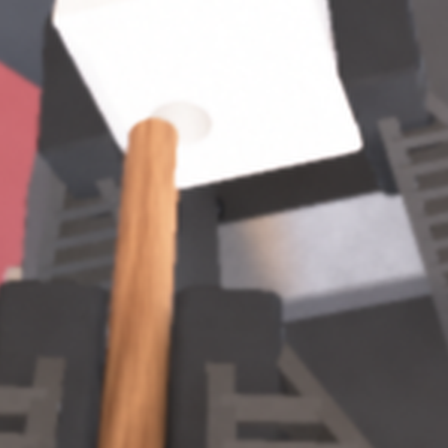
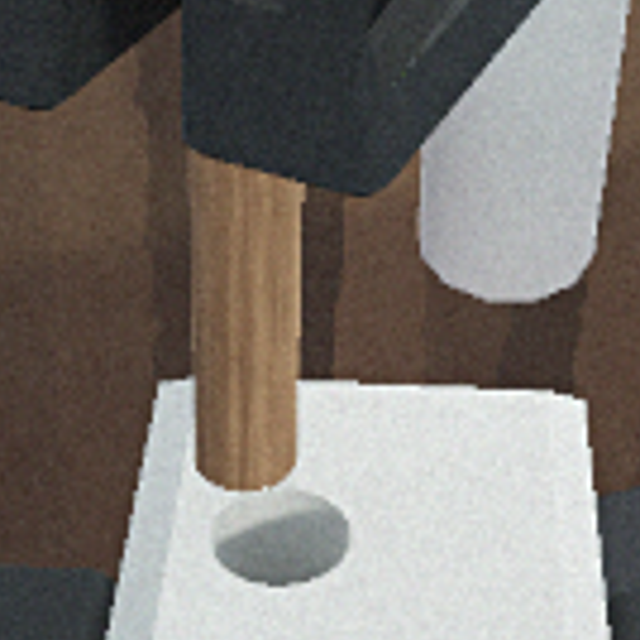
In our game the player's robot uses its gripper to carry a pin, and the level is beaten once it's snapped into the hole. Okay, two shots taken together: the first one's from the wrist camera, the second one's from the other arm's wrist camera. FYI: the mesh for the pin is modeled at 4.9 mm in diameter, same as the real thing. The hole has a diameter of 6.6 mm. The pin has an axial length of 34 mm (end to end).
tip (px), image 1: (153, 135)
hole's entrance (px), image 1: (179, 124)
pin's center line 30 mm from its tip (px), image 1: (132, 429)
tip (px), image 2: (245, 457)
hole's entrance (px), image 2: (280, 535)
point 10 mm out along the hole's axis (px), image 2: (283, 363)
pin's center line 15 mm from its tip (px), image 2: (246, 185)
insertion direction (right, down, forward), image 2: [-0.07, 0.87, 0.49]
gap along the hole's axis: 0.003 m
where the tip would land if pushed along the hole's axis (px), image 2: (245, 504)
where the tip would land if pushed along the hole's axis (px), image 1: (154, 113)

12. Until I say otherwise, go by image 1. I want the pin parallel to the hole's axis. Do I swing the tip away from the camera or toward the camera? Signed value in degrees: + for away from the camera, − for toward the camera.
0

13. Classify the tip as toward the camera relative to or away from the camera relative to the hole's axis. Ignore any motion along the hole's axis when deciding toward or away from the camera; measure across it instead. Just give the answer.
toward

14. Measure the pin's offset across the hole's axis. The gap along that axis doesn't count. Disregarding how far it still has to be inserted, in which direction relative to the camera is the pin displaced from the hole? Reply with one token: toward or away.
toward

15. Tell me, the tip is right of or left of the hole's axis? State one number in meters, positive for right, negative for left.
-0.002

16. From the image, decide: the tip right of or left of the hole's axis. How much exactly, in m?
left, 0.002 m

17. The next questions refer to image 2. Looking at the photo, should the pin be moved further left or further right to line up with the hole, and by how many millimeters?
Further right, 2 mm

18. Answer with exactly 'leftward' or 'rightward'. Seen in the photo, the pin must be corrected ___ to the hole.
rightward

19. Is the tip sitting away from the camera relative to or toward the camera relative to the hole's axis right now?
away
